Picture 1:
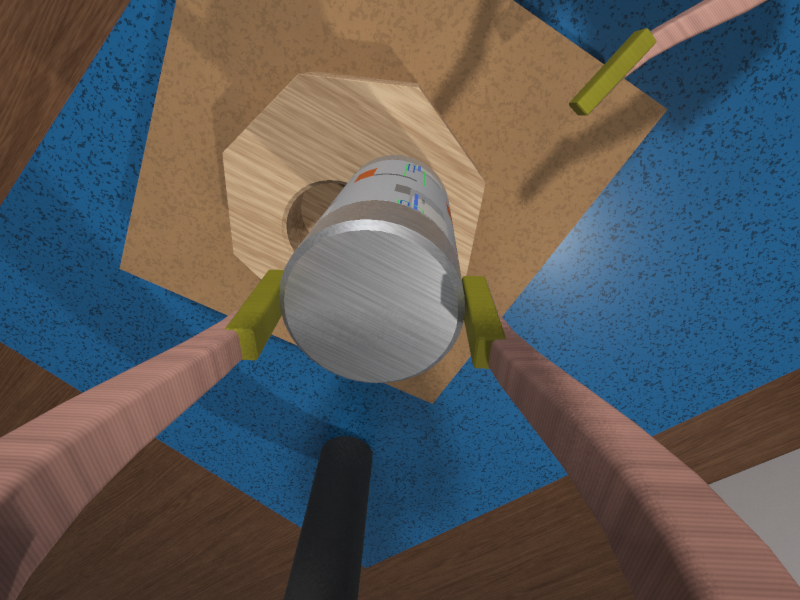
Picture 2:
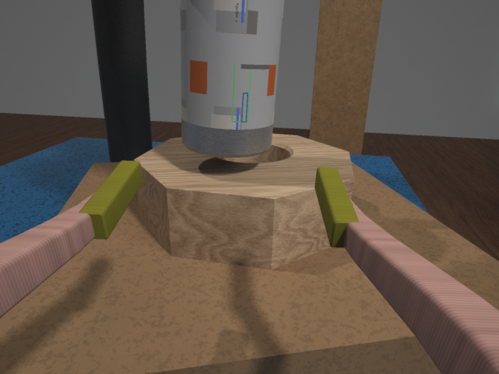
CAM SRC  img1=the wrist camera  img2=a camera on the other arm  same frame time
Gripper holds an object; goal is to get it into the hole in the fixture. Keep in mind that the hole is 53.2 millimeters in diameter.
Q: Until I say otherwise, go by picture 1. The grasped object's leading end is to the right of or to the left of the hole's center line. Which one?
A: right
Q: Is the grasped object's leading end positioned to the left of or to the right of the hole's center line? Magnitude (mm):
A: right, 25 mm
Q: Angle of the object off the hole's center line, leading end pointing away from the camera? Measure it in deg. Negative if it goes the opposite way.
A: 1
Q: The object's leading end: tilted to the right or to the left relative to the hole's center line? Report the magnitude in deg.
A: right, 2°
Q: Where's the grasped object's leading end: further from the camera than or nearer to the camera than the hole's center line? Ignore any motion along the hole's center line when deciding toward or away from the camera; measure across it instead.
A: nearer
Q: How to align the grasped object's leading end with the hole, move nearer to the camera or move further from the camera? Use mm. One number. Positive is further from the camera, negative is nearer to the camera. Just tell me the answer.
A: 28
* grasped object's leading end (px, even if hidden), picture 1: (396, 209)
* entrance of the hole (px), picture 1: (335, 234)
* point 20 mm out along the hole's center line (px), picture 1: (328, 248)
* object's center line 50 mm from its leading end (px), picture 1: (387, 245)
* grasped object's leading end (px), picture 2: (226, 145)
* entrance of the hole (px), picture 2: (251, 150)
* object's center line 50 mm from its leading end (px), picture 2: (230, 52)
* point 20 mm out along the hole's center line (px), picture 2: (251, 120)
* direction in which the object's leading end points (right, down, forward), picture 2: [-0.06, 0.92, 0.38]
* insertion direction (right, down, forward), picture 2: [-0.02, 0.93, 0.37]
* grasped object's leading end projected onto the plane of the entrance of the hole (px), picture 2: (227, 166)
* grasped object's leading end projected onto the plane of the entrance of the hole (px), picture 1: (397, 201)
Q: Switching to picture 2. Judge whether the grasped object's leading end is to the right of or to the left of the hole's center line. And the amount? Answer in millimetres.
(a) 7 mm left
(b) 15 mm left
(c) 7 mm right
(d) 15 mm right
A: b
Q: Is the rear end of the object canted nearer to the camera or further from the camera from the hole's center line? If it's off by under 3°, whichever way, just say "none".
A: none
